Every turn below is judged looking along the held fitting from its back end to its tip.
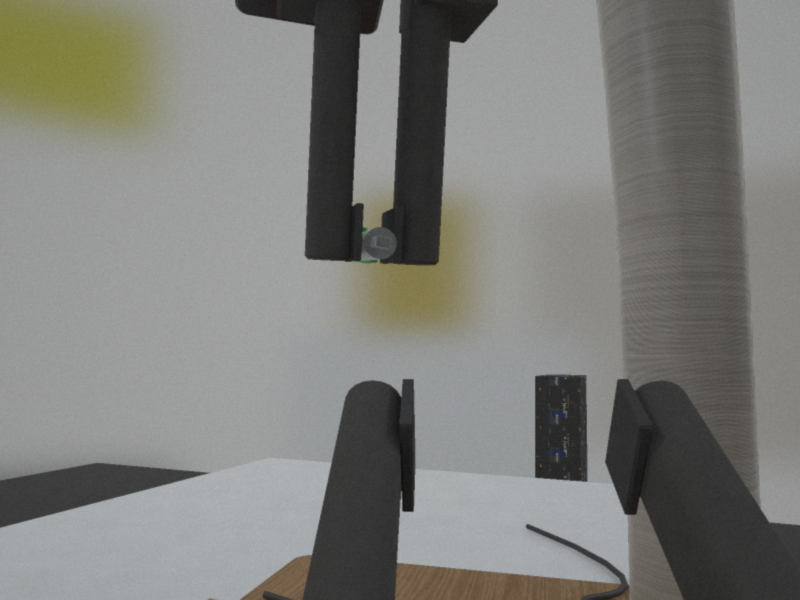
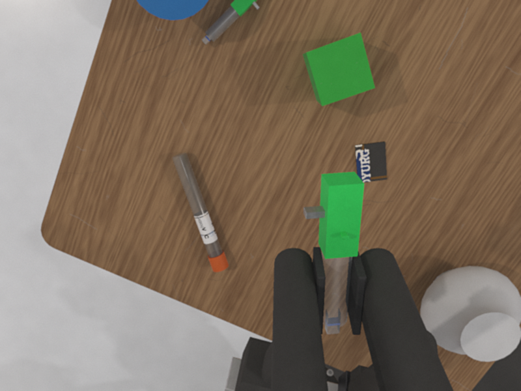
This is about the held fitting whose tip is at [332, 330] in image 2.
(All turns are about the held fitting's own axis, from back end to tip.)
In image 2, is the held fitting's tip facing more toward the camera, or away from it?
Away
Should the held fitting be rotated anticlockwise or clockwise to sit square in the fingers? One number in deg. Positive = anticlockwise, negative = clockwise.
-9
